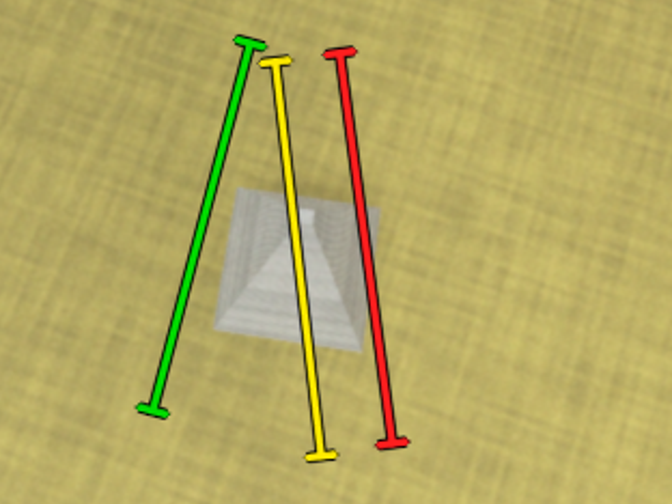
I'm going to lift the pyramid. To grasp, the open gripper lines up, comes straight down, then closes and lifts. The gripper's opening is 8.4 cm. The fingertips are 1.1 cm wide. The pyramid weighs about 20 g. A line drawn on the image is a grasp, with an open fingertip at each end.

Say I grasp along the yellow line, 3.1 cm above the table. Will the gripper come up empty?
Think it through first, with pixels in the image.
Open fingertips: (275, 61) and (321, 456)
Way in: clear.
The fingers overlap it by 1.6 cm from their tips.
Width at the pads: 1.4 cm
Once gripped, the pads press on it about 25° from head-on.
Weight: about 20 g
Center of mass: (300, 256), 0.1 cm horizontally from the middle of where it's gripped
The pads can hold that.
Answer: No.
